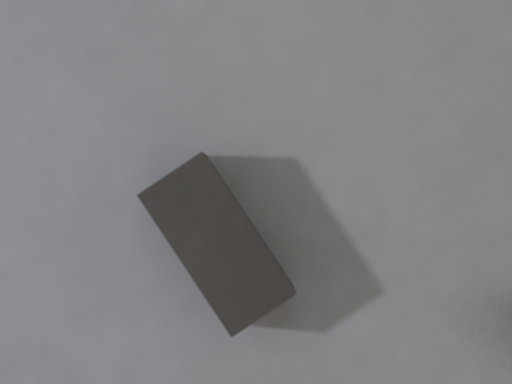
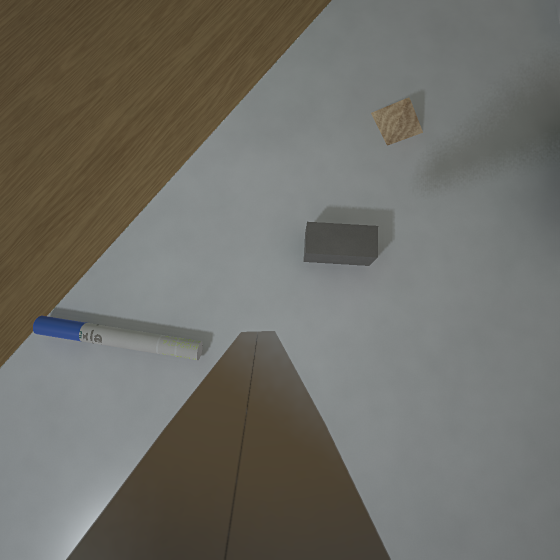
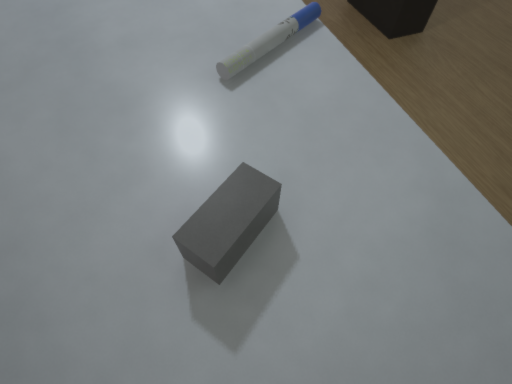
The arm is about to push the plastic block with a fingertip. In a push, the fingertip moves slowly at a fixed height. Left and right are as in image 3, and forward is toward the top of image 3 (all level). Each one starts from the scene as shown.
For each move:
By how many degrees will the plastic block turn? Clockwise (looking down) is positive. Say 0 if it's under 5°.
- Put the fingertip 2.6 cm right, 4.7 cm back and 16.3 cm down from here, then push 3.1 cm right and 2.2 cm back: 20
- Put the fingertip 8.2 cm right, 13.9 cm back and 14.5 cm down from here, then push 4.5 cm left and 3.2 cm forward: 39
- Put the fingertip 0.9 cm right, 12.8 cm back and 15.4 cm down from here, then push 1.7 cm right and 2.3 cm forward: 11
